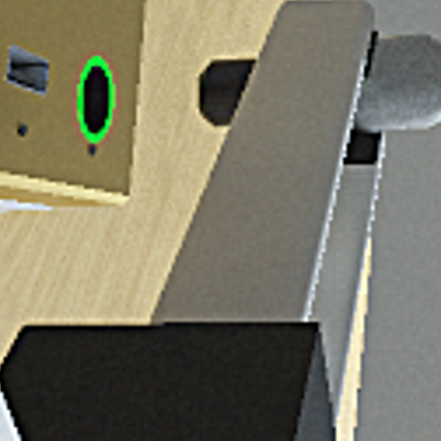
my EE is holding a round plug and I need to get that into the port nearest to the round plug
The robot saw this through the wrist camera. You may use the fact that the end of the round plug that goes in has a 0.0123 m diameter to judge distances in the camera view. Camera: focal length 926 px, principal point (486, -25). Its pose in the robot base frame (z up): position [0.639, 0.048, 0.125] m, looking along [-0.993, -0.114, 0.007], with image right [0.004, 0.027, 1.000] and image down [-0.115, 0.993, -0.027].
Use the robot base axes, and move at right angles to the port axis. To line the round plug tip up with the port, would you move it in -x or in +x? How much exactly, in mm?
-x, 1 mm
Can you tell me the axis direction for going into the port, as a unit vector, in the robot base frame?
[0.00, 0.00, -1.00]
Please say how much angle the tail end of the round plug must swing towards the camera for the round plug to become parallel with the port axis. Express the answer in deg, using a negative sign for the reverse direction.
0.8
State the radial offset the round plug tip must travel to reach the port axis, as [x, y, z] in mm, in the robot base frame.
[-0.7, 0.4, 0.0]
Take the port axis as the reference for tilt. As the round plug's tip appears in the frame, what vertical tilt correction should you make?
Tip tilted up
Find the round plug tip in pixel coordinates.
(203, 94)
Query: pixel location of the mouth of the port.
(96, 99)
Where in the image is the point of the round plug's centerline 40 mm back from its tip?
(422, 80)
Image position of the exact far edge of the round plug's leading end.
(210, 94)
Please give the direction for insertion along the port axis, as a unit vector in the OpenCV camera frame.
[-1.00, 0.03, -0.01]
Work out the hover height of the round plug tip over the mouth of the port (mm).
20 mm
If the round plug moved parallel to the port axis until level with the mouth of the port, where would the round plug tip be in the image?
(94, 97)
